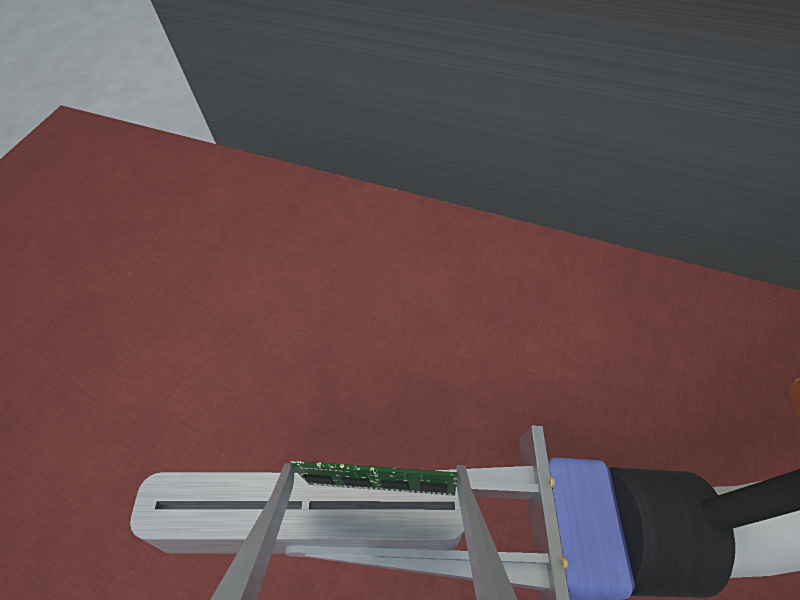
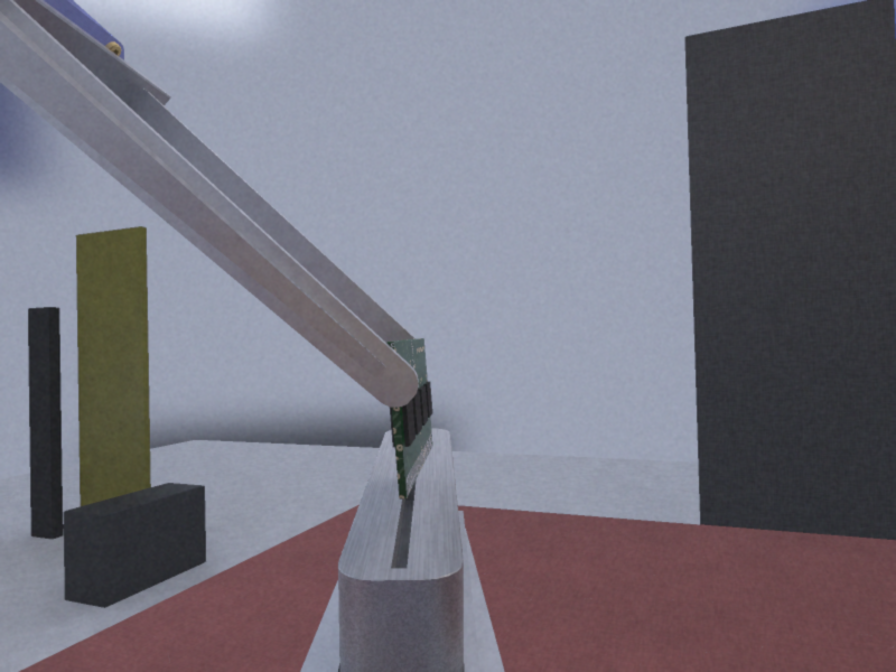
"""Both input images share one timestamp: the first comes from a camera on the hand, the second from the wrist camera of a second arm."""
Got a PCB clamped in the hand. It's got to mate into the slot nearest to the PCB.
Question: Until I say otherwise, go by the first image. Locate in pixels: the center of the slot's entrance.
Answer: [381, 505]
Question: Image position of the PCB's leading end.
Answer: [381, 488]
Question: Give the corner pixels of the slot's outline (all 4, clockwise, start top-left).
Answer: [309, 501], [454, 501], [455, 509], [308, 509]
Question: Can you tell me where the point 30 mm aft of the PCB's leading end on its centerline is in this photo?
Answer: [373, 470]
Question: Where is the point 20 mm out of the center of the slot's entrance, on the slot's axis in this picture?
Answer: [380, 491]
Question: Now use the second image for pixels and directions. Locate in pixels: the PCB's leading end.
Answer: [419, 467]
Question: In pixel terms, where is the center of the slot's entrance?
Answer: [405, 515]
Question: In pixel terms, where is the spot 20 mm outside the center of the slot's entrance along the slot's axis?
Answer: [405, 436]
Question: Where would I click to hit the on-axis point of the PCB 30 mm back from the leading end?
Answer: [409, 347]
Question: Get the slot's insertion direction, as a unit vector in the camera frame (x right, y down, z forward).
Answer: [0.00, 1.00, 0.07]
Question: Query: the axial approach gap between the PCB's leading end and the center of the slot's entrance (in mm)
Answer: 12 mm
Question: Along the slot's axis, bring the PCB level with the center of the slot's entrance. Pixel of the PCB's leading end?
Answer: [419, 515]
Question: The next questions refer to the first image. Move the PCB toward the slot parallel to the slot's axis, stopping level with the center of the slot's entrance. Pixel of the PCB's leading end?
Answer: [381, 496]
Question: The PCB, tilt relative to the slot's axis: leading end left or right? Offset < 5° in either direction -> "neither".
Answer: neither
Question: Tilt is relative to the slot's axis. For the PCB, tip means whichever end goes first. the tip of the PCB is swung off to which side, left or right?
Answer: right
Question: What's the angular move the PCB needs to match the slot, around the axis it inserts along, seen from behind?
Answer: 5 degrees counterclockwise
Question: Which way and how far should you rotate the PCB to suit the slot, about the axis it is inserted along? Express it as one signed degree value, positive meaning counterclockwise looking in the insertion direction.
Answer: +5°
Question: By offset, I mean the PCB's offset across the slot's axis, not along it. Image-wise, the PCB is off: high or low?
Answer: High
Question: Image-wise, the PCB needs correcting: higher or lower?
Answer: Lower
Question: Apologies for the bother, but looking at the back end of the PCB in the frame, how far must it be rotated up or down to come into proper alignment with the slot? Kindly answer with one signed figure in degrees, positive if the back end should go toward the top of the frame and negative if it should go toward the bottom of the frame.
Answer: +4°
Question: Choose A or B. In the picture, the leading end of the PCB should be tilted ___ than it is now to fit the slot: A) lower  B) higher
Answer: A
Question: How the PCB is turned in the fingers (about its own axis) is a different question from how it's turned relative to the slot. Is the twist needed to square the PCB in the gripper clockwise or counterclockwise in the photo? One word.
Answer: counterclockwise
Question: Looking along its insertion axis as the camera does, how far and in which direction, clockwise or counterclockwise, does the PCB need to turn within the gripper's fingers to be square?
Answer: It needs to turn 4° counterclockwise in the fingers.
